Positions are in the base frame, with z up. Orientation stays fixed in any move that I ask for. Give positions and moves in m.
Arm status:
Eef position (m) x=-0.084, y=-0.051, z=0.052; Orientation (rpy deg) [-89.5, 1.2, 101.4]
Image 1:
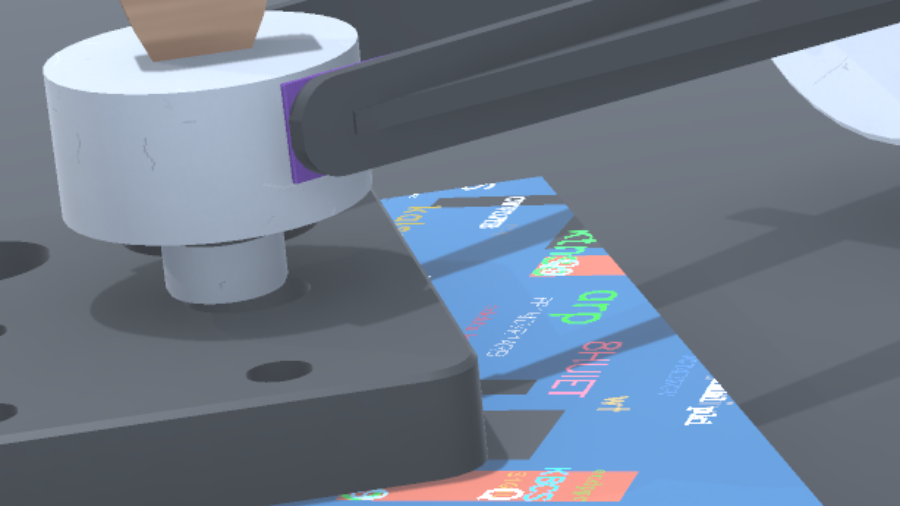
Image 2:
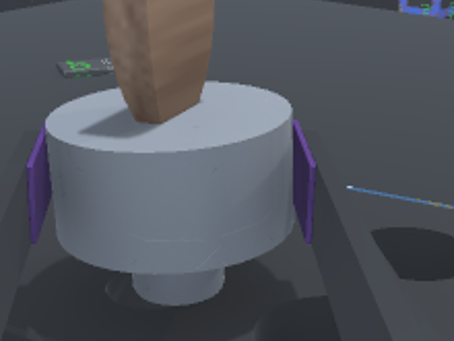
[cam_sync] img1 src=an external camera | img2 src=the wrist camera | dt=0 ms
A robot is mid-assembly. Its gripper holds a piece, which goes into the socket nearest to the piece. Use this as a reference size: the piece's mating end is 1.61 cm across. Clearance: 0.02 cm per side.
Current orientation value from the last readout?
[-89.5, 1.2, 101.4]
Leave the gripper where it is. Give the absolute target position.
x=-0.084, y=-0.051, z=0.052
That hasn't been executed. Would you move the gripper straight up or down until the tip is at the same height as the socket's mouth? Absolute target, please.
x=-0.084, y=-0.051, z=0.052
